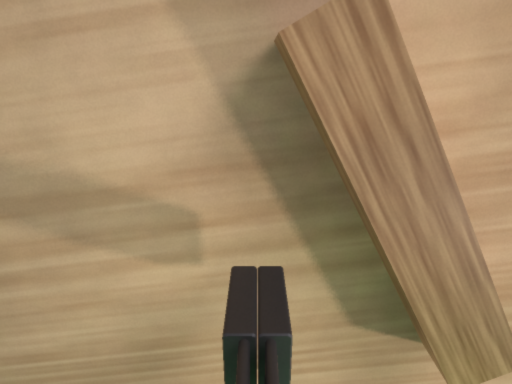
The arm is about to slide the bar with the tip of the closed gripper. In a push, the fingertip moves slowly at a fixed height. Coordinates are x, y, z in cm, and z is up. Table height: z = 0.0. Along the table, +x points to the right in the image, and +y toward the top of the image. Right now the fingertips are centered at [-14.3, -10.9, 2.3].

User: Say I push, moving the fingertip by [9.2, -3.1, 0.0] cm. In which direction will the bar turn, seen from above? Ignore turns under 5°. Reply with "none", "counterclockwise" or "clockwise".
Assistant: counterclockwise

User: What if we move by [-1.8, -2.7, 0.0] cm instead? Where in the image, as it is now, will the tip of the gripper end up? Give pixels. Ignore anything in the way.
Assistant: [213, 346]
